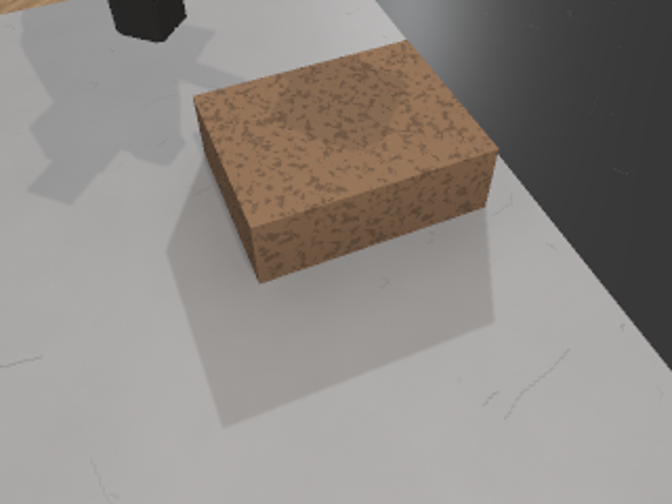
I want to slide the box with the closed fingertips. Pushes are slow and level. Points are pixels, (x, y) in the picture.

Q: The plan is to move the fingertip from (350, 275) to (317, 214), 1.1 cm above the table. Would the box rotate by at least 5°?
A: Yes.

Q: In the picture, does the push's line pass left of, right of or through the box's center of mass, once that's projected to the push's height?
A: Left of it

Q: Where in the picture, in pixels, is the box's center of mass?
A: (339, 151)
